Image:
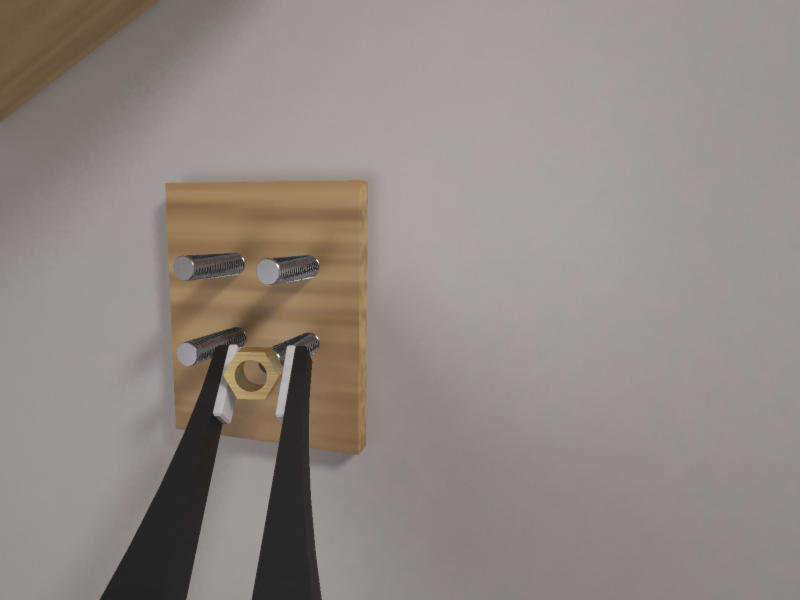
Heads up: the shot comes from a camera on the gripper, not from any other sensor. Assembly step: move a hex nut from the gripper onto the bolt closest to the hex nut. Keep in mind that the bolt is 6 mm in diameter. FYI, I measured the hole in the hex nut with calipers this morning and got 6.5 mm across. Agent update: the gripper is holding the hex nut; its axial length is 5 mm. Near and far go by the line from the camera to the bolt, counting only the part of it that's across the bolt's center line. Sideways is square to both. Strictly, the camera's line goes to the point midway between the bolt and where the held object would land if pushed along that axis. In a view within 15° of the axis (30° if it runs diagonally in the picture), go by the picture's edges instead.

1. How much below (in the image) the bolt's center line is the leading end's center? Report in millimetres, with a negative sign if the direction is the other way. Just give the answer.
0
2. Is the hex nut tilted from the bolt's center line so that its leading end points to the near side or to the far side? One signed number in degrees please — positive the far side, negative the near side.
13
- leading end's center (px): [259, 369]
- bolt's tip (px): [269, 362]
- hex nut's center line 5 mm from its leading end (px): [251, 375]
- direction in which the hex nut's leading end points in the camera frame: [0.02, -0.10, 0.99]
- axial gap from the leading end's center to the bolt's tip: 5 mm
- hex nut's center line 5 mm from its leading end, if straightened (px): [245, 375]
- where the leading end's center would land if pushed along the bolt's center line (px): [271, 363]
